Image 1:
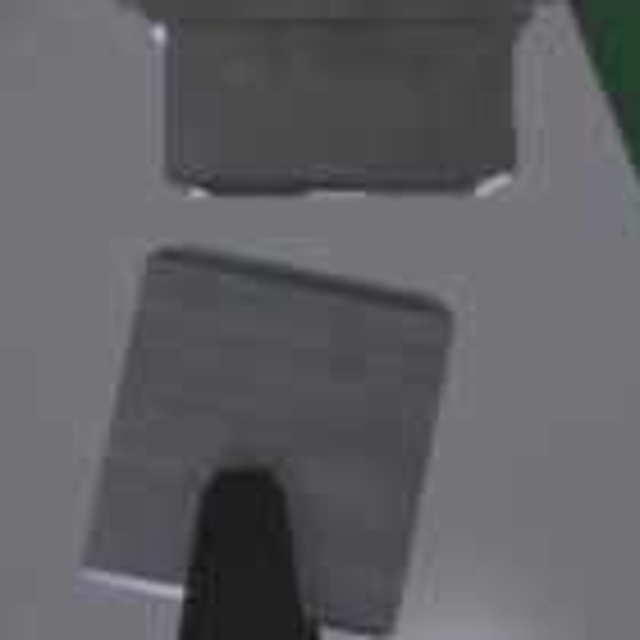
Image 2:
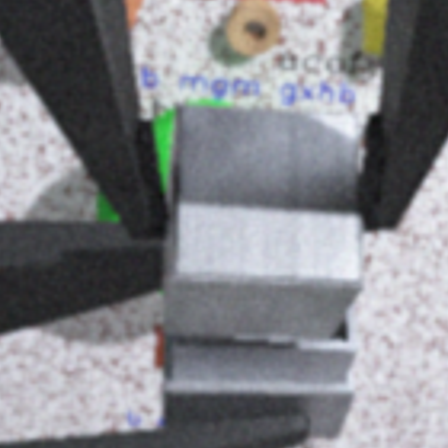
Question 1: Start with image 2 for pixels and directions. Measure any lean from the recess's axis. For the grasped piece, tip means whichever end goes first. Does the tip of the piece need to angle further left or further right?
Further right
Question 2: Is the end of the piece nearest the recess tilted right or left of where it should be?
left
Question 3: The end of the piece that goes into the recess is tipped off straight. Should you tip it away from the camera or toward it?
toward
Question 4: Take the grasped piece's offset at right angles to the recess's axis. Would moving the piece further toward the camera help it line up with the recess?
No
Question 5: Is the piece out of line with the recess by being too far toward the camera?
Yes
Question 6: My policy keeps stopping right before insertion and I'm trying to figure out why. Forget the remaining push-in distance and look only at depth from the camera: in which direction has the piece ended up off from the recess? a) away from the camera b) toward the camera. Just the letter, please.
b
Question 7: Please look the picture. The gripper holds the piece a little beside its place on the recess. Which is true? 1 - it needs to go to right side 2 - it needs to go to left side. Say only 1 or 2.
1
